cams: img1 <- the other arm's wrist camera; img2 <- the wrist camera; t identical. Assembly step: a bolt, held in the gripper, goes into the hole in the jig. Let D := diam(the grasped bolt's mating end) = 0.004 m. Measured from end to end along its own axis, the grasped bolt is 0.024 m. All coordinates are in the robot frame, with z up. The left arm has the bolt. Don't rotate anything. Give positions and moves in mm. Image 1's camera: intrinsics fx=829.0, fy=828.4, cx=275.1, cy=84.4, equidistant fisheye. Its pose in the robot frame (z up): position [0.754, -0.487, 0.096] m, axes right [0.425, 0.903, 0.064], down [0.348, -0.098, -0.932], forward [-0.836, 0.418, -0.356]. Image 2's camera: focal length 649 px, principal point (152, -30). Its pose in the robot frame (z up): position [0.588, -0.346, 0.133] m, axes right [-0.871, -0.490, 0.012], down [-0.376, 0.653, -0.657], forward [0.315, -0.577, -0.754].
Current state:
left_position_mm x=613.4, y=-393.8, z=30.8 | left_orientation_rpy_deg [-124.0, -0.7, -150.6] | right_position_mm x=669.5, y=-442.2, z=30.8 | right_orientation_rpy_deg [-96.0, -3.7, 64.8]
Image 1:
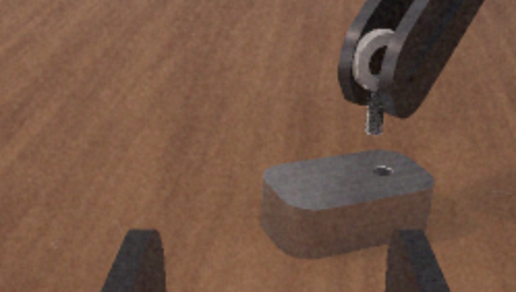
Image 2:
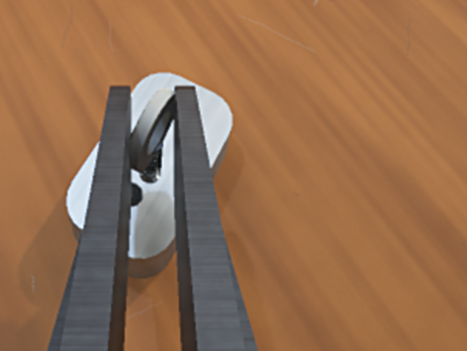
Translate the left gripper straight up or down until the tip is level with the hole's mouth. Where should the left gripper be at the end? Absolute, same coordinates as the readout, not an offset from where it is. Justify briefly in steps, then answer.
Now at x=613.4, y=-393.8, z=30.8
Move by x=0.0, y=0.0, z=-8.8
x: 613.4 + 0.0 = 613.4
y: -393.8 + 0.0 = -393.8
z: 30.8 - 8.8 = 22.0
Answer: x=613.4, y=-393.8, z=22.0
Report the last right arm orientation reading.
[-96.0, -3.7, 64.8]
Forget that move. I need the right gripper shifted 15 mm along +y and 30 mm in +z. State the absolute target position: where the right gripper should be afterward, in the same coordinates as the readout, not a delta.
x=669.5, y=-427.2, z=60.8
